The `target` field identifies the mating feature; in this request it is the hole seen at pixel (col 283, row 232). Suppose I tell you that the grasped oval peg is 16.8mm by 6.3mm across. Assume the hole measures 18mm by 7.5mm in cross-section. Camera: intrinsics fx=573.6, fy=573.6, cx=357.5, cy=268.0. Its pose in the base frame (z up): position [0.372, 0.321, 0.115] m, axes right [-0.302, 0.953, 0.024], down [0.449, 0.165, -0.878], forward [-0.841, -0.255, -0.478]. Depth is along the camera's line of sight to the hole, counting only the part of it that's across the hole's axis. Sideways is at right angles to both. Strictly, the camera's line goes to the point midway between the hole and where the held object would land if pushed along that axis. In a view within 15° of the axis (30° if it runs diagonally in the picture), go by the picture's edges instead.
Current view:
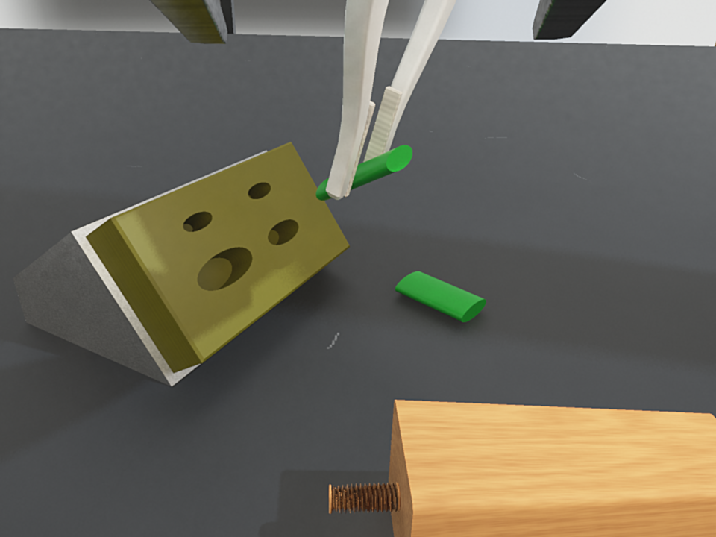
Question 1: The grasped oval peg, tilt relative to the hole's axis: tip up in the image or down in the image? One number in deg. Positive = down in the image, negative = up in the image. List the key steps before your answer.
Tip at (330,187)
30 mm back along its center line: (399,158)
If it were straight, that would be at (399,149)
The difference has a component of 7.5 px down in the image
At about 3.3 px/mm, that's 7.5 / 3.3 = 2.3 mm
Its tail end leans asin(2.3 / 30) = 4° that way, so its tip points up in the image
Answer: -4

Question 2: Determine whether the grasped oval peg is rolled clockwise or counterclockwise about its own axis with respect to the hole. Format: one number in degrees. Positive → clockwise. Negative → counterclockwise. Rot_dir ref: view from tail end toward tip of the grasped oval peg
-3

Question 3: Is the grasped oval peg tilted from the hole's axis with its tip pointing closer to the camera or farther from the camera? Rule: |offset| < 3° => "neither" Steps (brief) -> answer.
If it were straight, the grasped oval peg would be seen about 54° from end-on
It's seen about 50° from end-on
Its tail end leans 54 - 50 = 4° closer to the camera, so its tip points farther from the camera
Answer: Farther

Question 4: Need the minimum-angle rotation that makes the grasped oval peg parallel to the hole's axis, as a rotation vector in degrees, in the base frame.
[4, -3, 3]

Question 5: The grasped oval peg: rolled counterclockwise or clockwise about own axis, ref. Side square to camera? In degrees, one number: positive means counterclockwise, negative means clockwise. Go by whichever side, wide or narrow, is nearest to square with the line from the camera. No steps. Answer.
+8

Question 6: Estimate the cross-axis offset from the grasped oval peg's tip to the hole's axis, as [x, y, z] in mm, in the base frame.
[5.3, 2.3, -4.7]

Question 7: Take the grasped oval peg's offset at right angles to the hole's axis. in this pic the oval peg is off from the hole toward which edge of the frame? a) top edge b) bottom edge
a

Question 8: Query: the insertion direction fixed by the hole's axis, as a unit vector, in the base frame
[-0.15, -0.80, -0.57]

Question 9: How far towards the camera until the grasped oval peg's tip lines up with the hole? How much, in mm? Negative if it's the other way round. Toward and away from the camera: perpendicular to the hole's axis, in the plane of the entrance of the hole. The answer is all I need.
+4.6

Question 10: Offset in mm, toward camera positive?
-4.6 mm

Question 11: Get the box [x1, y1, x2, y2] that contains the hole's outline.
[267, 219, 298, 245]

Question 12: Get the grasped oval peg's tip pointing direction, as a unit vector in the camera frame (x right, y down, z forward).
[-0.73, 0.21, 0.64]

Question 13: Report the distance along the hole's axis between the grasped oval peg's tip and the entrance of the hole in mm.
24.2 mm

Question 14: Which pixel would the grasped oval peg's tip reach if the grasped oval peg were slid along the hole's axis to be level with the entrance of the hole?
(283,213)
